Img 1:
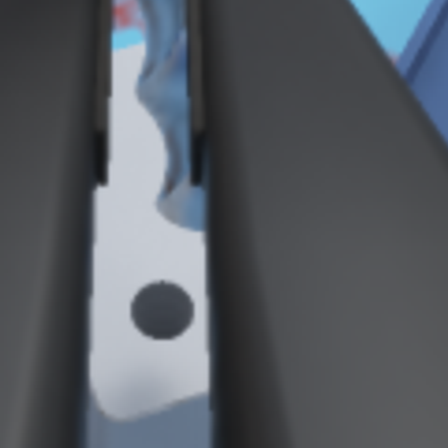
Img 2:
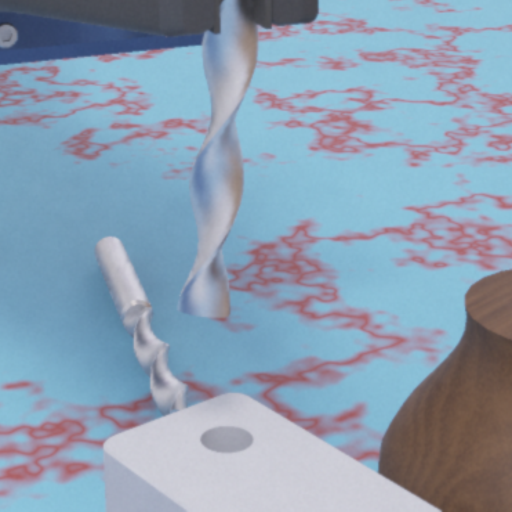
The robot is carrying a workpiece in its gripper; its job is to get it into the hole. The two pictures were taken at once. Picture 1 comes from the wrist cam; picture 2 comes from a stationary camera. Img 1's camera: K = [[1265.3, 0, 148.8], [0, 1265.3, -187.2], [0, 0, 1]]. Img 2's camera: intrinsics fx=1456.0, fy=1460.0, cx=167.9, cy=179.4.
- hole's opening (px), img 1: x=162, y=310
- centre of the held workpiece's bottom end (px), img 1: x=191, y=216
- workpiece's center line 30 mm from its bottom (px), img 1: x=165, y=48
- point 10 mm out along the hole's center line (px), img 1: x=162, y=266
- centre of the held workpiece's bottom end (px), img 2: x=203, y=312
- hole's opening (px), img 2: x=226, y=439
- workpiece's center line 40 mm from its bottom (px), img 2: x=229, y=55
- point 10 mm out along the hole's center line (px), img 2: x=226, y=382
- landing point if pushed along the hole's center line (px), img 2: x=204, y=440
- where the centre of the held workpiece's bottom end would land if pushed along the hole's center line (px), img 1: x=188, y=316
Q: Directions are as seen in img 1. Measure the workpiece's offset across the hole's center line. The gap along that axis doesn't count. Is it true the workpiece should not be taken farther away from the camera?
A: No
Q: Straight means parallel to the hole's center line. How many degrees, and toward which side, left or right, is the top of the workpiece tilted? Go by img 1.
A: 6 degrees, left
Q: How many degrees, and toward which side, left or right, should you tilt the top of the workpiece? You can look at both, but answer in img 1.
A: 6 degrees, right
